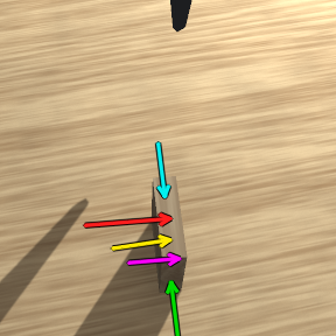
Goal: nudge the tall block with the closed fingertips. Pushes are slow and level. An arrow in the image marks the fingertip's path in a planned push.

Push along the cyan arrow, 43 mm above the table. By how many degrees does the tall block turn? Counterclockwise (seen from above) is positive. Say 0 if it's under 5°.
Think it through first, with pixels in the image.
The push goes from (158, 143) to (164, 196).
In the image, it goes mostly down.
The center of mass is at (167, 236). Projected to the push's height, it's at (168, 229).
The push's line passes through the center of mass.
Pushing down, through the center of mass, slides it with almost no turn.
Answer: 0
